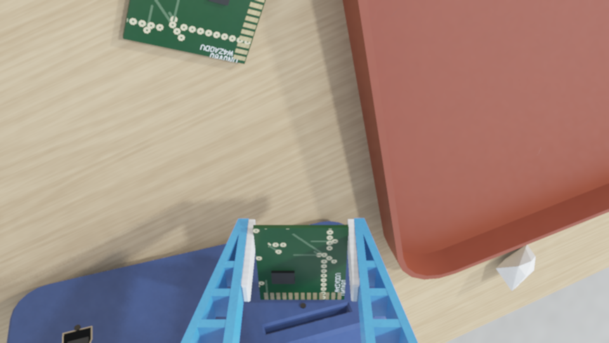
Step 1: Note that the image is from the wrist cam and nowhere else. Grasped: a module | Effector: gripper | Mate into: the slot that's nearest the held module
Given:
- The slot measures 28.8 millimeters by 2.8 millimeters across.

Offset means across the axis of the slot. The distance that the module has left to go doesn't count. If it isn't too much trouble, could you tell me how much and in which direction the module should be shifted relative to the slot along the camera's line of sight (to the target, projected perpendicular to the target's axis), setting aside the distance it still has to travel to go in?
5.0 mm toward the camera

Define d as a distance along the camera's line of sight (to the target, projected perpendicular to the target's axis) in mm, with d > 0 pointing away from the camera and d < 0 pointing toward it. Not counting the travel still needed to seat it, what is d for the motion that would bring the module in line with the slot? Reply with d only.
-5.0

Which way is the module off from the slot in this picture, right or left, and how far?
Left, 1.6 mm

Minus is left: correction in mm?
1.6 mm

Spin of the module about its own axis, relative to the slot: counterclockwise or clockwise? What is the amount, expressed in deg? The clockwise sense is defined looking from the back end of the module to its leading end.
Clockwise, 17°

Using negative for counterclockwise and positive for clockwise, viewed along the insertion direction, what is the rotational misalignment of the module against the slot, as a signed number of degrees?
+17°
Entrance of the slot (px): (307, 318)
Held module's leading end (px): (302, 298)
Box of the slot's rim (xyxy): [263, 303, 350, 333]
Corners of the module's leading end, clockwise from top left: (260, 296), (344, 295), (344, 300), (260, 300)
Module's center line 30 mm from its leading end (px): (301, 236)
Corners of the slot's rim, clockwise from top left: (263, 325), (347, 303), (350, 310), (265, 333)
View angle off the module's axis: 36°
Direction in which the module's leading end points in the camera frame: [0.01, 0.76, 0.65]
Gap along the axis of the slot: 4.1 mm
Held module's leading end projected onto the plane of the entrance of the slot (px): (302, 305)
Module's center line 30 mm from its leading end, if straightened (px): (301, 236)
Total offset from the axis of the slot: 5.2 mm
